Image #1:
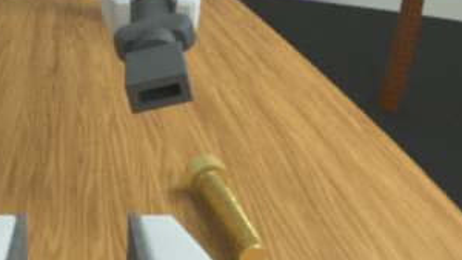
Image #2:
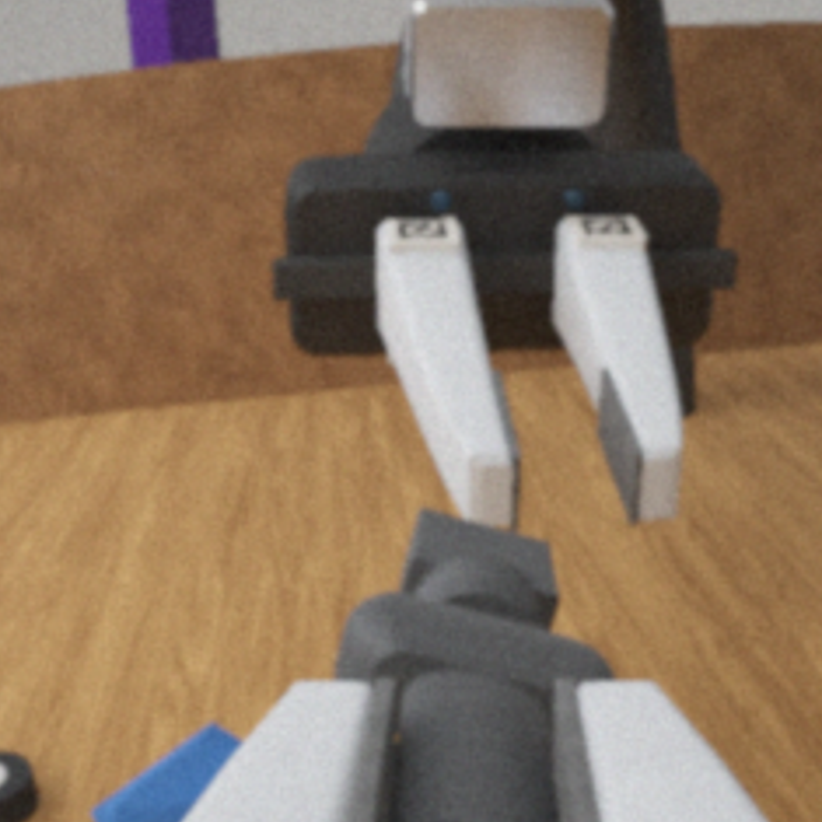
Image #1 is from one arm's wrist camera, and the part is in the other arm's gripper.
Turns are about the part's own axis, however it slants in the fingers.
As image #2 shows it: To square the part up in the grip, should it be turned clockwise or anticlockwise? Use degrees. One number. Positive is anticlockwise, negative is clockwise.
16
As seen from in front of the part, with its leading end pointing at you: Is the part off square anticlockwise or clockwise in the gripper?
Anticlockwise
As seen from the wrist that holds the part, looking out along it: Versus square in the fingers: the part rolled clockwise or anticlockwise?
Clockwise
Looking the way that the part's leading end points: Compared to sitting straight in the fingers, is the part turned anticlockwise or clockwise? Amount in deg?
Clockwise, 16°
